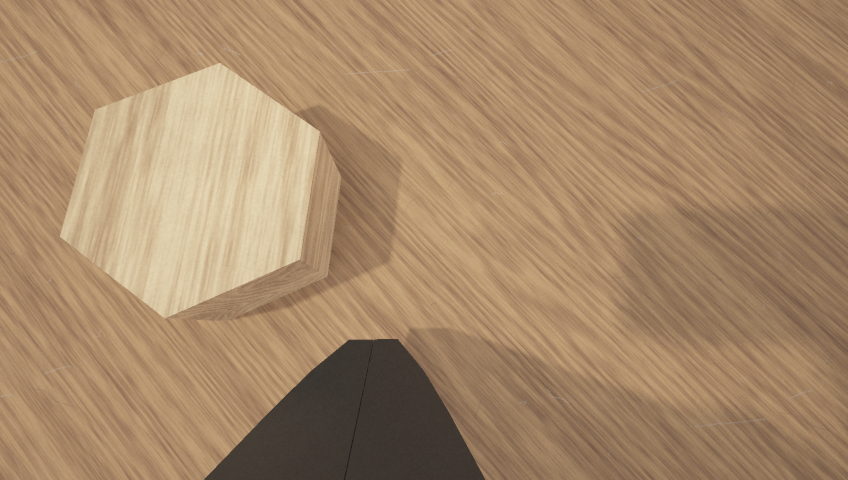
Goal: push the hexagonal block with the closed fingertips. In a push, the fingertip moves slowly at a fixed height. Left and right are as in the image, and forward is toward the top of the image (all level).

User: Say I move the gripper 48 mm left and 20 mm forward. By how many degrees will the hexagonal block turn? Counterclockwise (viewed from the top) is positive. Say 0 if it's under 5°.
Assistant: -25
